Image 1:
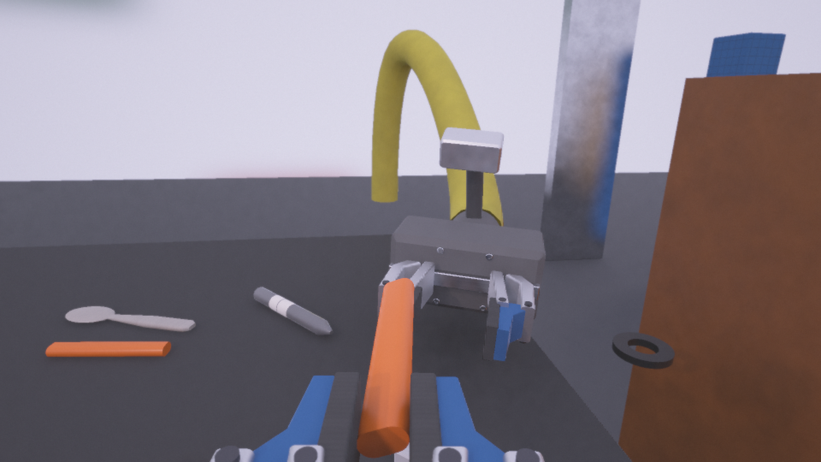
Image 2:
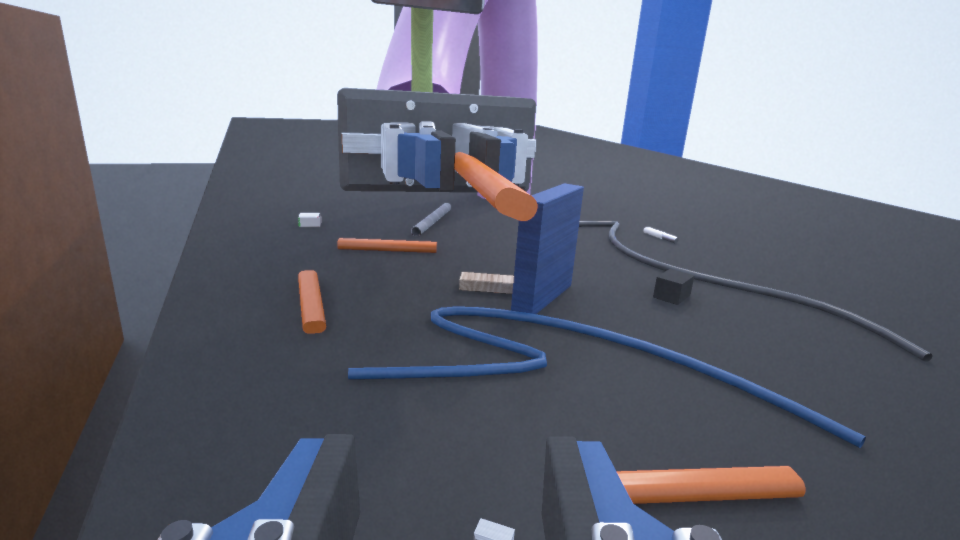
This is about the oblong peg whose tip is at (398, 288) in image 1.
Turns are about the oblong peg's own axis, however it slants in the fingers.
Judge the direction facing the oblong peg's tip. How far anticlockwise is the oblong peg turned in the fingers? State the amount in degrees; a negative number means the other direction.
-20

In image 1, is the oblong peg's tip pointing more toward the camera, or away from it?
Away
